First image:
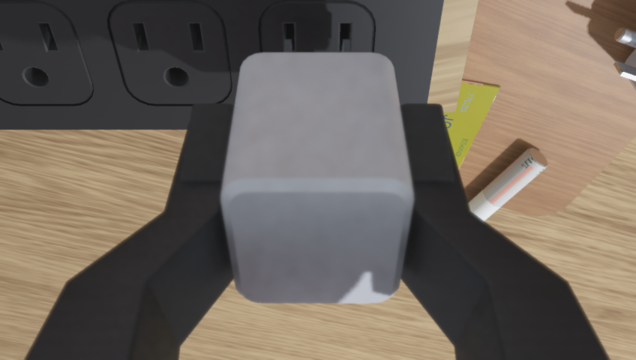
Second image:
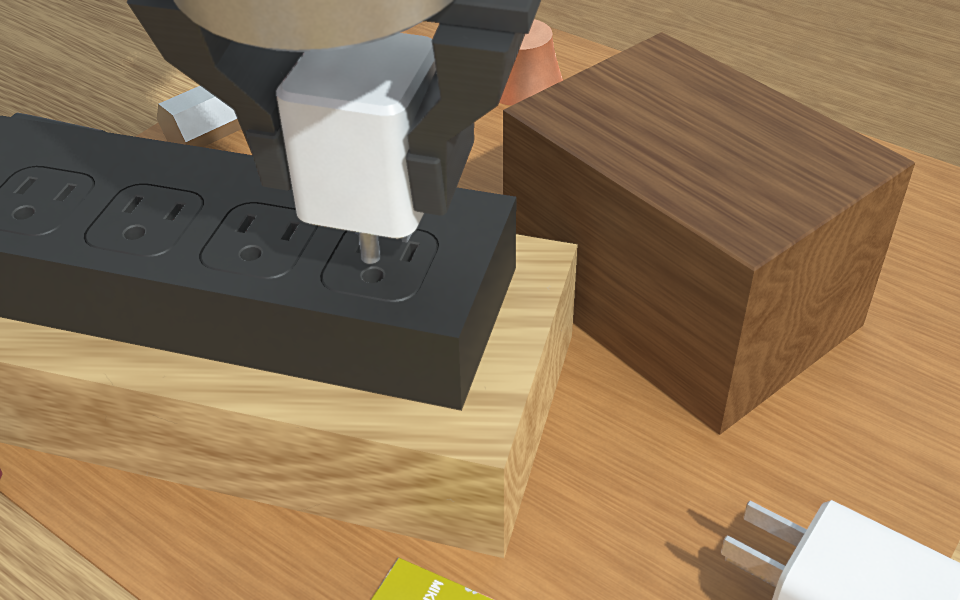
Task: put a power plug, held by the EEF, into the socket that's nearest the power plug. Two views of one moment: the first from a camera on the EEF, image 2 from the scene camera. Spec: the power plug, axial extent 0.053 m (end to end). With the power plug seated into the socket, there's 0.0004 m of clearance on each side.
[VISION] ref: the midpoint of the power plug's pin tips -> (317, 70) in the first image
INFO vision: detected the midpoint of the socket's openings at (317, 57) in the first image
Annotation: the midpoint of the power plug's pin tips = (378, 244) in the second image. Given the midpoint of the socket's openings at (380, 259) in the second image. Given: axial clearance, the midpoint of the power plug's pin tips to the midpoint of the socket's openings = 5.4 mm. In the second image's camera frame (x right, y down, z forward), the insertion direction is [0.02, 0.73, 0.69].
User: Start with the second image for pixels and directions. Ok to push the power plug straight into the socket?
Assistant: Yes. It's lined up and straight, so slide it straight in.
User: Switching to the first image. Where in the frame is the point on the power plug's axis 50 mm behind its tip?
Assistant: (317, 240)
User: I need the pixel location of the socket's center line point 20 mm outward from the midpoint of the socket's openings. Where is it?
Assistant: (317, 110)
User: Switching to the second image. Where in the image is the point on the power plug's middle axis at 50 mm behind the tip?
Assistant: (360, 74)
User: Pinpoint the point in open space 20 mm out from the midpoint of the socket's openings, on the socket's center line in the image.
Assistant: (374, 199)
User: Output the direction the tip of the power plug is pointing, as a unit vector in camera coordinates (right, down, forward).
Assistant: [0.02, 0.72, 0.69]
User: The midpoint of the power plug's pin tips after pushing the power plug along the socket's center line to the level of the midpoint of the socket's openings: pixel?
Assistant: (380, 259)
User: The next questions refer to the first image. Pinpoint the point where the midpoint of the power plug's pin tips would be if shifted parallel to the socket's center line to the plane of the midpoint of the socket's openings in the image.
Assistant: (317, 57)
